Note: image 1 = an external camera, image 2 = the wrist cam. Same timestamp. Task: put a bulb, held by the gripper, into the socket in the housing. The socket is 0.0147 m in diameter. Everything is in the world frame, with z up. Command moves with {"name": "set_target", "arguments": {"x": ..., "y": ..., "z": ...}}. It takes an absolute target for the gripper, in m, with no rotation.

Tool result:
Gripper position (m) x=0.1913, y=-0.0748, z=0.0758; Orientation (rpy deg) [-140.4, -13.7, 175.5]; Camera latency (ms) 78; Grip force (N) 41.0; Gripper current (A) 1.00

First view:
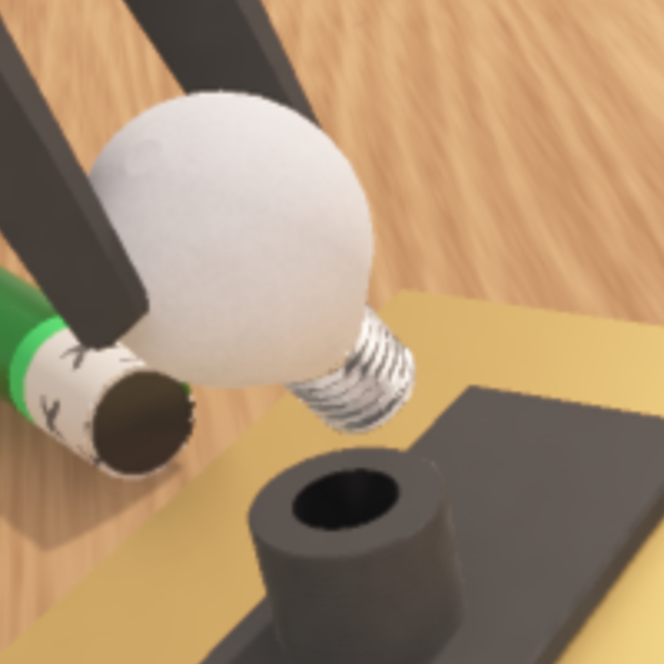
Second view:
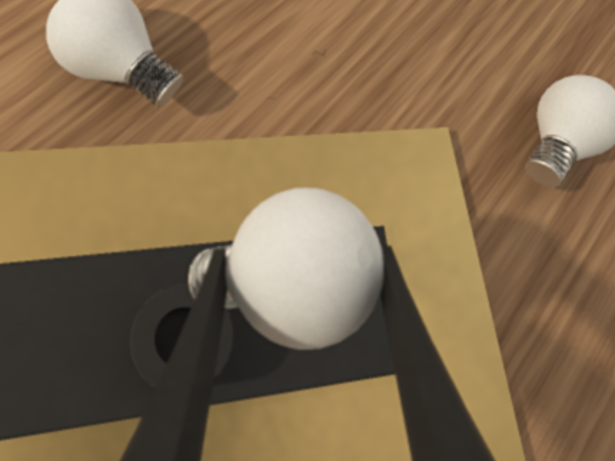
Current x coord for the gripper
0.1913

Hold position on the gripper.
{"name": "set_target", "arguments": {"x": 0.1913, "y": -0.0748, "z": 0.0758}}
